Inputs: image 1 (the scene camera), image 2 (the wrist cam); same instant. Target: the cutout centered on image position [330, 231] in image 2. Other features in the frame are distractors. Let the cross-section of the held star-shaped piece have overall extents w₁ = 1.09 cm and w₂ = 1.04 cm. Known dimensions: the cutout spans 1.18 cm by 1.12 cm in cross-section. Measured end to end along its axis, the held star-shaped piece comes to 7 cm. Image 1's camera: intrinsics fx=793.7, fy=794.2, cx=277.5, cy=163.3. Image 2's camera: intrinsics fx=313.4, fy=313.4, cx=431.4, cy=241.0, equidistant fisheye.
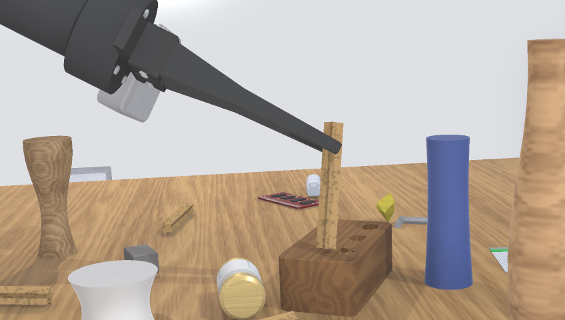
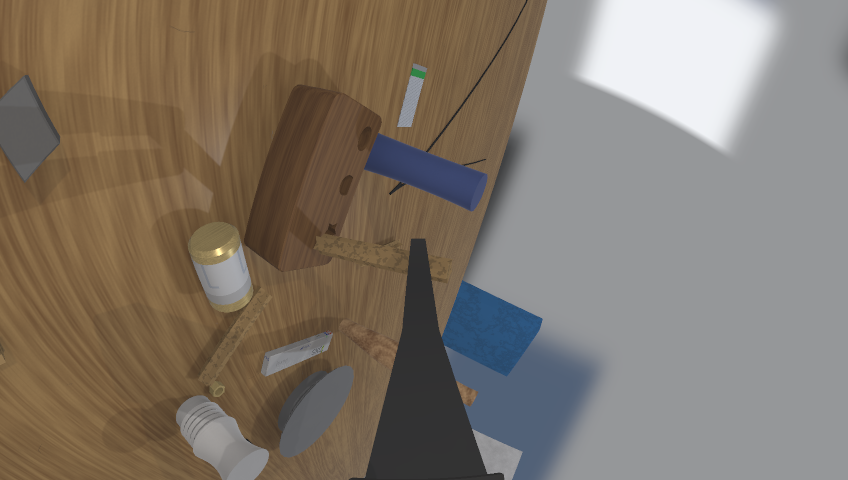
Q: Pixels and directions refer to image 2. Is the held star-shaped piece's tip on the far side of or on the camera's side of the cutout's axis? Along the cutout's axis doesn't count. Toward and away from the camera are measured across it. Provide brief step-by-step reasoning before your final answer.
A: Image 2: leading end at (319, 243), cutout at (330, 231)
Image 1: leading end at (326, 248), cutout at (345, 250)
Let g be the gap along the axis, d the offset away from image 2's camera, and s the offset downward in image 2
s ≈ 8.5 mm
In image 2 it looks -2.1 mm out along the axis: 0.83 g + 0.55 d - 0.02 s = -2.1
In image 1 it looks -10.6 mm across the axis (right is positive): 0.81 d - 0.59 s = -10.6
Solving: g = 2.2 mm, d = -6.9 mm
Answer: camera's side

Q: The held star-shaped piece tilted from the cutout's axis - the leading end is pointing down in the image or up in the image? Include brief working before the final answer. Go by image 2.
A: Leading end at (319, 243)
50 mm back along its center line: (406, 262)
If it were straight, that would be at (399, 288)
The difference has a component of 26.0 px up in the image
At about 2.19 px/mm, that's 26.0 / 2.19 = 11.9 mm
Its tail end leans asin(11.9 / 50) = 14° that way, so its leading end points down in the image
Answer: down

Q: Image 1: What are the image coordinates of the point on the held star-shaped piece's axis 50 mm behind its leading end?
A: (332, 158)

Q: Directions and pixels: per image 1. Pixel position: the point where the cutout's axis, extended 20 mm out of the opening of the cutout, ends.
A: (344, 215)

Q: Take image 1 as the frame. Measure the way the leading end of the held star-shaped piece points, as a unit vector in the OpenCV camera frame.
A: [-0.07, 1.00, -0.05]

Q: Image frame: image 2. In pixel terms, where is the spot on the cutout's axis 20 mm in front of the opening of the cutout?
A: (358, 246)

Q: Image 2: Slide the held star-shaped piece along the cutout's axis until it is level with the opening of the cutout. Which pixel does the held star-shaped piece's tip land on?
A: (316, 241)

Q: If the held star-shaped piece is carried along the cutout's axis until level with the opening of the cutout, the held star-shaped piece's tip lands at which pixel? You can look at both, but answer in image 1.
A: (326, 252)

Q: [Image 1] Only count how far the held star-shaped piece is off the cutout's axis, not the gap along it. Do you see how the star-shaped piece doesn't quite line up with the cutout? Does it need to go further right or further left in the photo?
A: It needs to go further right.

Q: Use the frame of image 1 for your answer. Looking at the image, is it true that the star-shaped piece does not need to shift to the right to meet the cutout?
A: No
